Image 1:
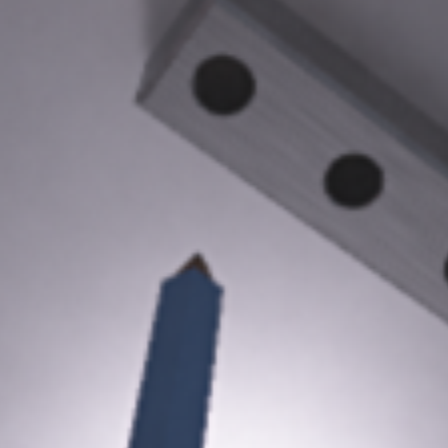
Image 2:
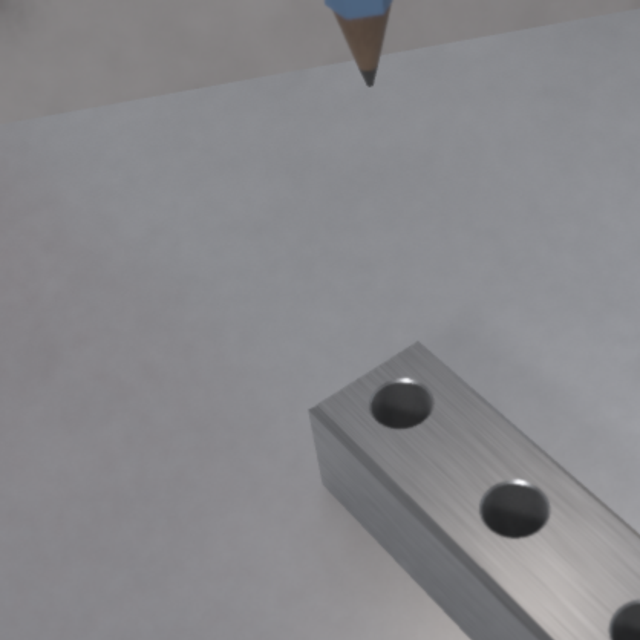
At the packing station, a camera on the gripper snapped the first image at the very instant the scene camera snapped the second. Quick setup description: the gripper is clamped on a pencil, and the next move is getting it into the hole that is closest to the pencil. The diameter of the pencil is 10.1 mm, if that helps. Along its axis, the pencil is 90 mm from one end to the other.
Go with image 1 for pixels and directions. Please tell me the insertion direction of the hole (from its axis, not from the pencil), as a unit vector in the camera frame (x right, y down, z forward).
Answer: [-0.01, -0.61, 0.79]
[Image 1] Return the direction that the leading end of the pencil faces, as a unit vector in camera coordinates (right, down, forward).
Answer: [0.00, -0.61, 0.79]
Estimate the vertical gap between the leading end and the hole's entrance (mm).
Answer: 73.0
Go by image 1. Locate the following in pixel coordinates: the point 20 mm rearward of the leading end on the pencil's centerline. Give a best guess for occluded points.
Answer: (187, 320)
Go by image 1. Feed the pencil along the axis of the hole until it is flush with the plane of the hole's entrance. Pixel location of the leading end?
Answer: (223, 87)
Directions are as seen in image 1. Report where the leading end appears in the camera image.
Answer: (198, 255)
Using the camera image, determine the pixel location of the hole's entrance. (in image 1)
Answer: (223, 86)
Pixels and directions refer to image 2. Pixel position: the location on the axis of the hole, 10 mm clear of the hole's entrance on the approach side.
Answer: (398, 369)
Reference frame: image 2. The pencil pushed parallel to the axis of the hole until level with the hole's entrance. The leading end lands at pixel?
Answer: (401, 404)
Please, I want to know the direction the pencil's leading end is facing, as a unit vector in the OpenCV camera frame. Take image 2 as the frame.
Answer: [0.07, 0.64, 0.77]
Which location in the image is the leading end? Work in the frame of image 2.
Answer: (370, 84)
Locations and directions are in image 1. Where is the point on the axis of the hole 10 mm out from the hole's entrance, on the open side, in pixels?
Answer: (220, 104)
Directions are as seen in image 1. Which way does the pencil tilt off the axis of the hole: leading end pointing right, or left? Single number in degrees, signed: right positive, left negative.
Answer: 0
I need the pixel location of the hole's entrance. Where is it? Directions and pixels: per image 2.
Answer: (401, 403)
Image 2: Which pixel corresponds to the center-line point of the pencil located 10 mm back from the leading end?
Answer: (363, 24)
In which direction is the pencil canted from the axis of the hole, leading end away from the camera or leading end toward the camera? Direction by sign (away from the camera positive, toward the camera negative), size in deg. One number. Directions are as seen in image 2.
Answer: 0
